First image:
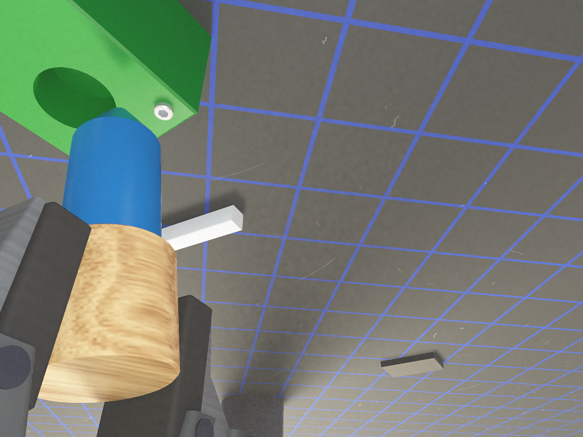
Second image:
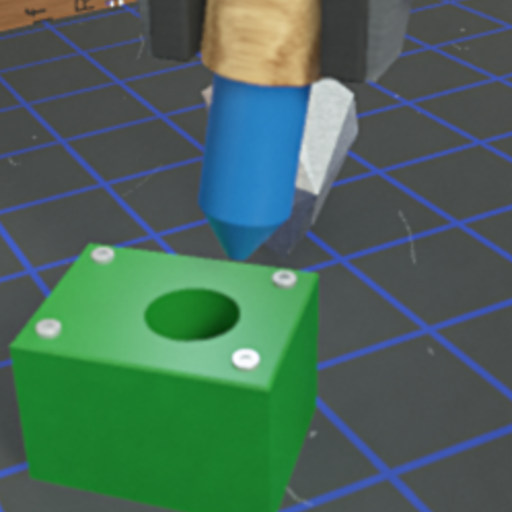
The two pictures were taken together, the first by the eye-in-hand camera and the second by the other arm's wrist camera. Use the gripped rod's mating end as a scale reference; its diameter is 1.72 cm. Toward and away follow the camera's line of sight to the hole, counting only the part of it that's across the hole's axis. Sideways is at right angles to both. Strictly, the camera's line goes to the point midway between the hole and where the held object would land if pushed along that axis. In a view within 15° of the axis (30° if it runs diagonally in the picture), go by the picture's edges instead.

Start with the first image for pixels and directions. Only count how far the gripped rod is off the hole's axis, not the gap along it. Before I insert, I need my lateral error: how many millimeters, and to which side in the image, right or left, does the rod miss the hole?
9.3 mm, right

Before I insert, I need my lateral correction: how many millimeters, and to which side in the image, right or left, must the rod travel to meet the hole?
9.3 mm, left

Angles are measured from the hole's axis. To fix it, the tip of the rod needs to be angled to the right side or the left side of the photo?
It needs to be angled to the right side.

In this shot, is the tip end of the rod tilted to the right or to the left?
It's tilted to the left.

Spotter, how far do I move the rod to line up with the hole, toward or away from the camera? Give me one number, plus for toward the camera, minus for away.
-8.3 mm

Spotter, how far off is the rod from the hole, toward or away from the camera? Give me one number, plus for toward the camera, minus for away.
+8.3 mm

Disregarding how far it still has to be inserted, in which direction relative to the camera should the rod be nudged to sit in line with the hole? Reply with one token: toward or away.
away
